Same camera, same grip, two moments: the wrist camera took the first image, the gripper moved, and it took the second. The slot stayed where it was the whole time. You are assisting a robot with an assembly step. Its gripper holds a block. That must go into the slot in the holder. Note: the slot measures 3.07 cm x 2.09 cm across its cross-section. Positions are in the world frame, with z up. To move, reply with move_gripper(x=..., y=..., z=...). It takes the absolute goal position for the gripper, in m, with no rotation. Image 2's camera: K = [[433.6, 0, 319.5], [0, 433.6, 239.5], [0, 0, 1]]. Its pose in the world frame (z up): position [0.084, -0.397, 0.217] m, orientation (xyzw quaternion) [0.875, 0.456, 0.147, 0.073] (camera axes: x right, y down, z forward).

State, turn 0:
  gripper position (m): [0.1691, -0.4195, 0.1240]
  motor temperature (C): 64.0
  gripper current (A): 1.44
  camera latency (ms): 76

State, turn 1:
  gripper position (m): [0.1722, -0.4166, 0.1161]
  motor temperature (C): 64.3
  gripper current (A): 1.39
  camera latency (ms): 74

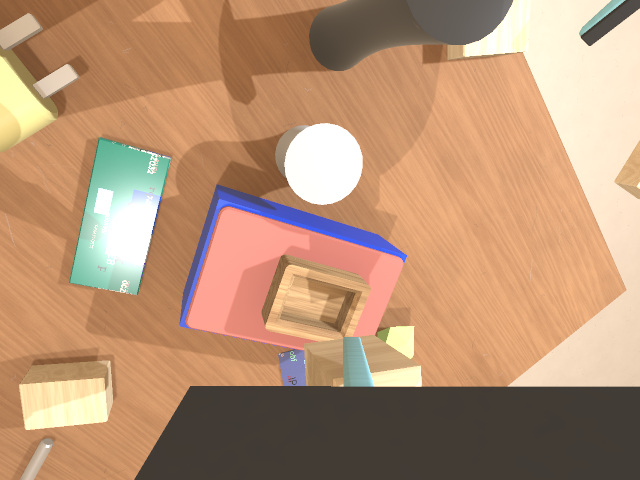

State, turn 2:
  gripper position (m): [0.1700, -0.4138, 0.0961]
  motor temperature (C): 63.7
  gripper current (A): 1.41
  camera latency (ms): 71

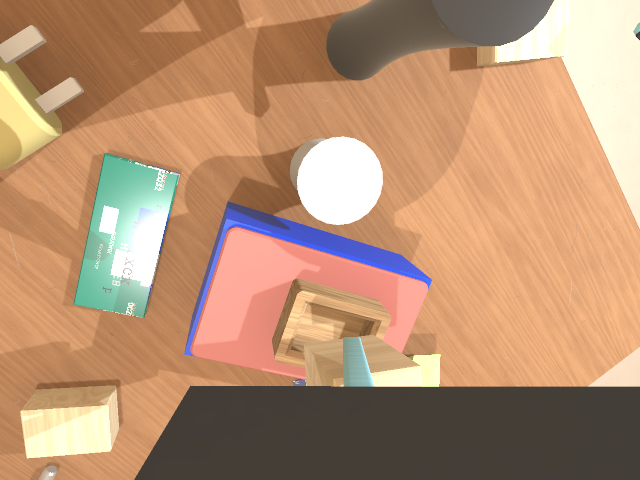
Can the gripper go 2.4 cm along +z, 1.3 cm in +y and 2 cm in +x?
move_gripper(x=0.1900, y=-0.4008, z=0.1201)
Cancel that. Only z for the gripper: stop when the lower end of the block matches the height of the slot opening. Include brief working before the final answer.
Now at [0.1700, -0.4138, 0.0961]
Move by [0.0000, 0.0000, -0.0191]
x: 0.1700 + 0.0000 = 0.1700
y: -0.4138 + 0.0000 = -0.4138
z: 0.0961 - 0.0191 = 0.0770
So: move_gripper(x=0.1700, y=-0.4138, z=0.0770)
